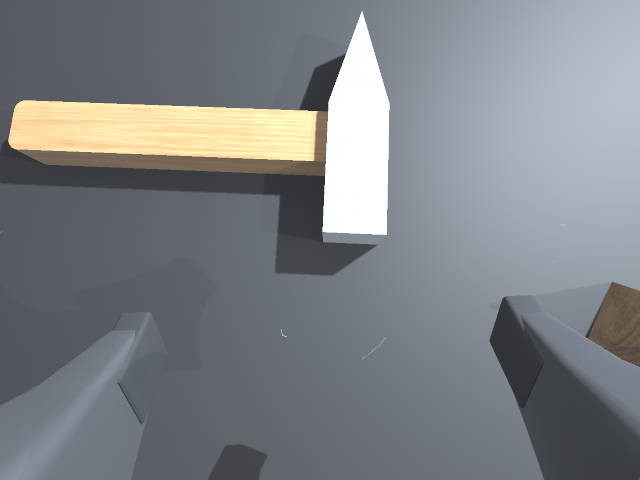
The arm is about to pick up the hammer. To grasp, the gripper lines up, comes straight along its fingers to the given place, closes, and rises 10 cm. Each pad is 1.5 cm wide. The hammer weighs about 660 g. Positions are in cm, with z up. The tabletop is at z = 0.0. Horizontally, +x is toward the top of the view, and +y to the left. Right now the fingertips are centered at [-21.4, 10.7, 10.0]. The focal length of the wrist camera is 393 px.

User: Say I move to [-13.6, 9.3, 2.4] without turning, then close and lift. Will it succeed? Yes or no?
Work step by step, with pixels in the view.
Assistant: Open fingertips: [264, 160] and [446, 151]
Their height above the table: 2.4 cm
Way in: clear.
The fingers overlap it by 1.6 cm from their tips.
Width at the pads: 3.1 cm
Once gripped, the pads press on it about 5° from head-on.
Weight: about 660 g
Center of mass: [339, 149]
The pads can hold that.
Answer: Yes

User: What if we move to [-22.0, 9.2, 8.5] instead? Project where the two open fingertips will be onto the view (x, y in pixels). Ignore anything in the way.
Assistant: [227, 351] and [524, 339]

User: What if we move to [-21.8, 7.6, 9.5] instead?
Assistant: [277, 347] and [601, 333]
